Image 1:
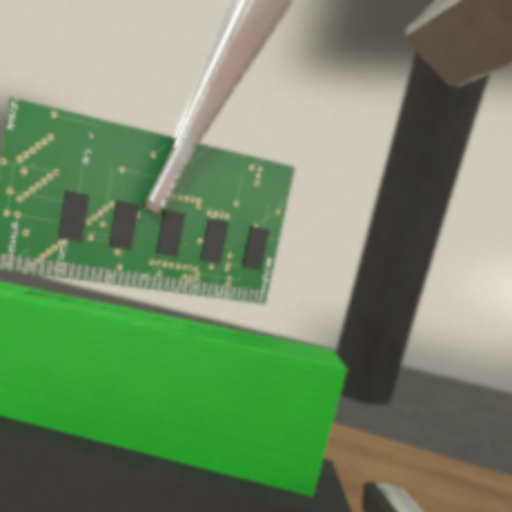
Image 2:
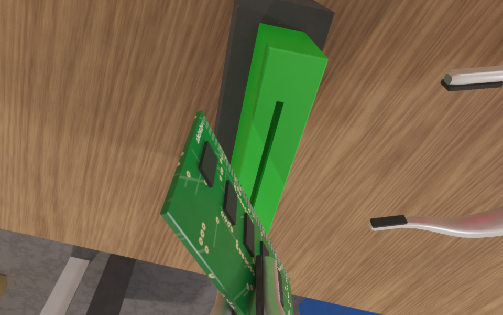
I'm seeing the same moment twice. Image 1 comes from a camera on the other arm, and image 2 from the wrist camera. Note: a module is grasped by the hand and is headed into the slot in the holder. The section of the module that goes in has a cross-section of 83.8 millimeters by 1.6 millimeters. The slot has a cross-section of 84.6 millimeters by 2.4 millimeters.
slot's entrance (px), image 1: (124, 312)
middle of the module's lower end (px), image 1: (138, 287)
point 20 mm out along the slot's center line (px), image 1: (136, 240)
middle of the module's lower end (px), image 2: (252, 211)
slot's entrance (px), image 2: (252, 202)
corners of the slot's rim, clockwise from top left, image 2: (275, 104), (282, 105), (236, 268), (231, 268)
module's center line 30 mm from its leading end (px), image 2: (252, 288)
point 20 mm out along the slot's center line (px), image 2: (255, 244)
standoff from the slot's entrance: 7.4 mm
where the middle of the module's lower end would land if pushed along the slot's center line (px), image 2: (251, 197)
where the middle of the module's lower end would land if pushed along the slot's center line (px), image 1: (134, 313)
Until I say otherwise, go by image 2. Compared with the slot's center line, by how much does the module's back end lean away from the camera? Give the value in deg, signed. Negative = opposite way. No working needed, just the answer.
-0.7
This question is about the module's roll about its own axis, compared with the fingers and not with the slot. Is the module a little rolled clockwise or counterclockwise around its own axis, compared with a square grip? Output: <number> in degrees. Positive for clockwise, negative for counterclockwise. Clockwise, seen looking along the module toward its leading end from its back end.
-18.2
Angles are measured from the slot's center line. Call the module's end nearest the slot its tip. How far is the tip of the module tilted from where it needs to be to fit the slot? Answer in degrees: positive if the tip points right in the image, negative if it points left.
+3.2°
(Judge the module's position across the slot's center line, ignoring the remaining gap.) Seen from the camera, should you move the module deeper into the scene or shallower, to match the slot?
Deeper
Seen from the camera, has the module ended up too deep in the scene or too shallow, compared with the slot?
Too shallow
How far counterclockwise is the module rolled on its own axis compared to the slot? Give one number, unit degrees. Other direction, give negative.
+33.0
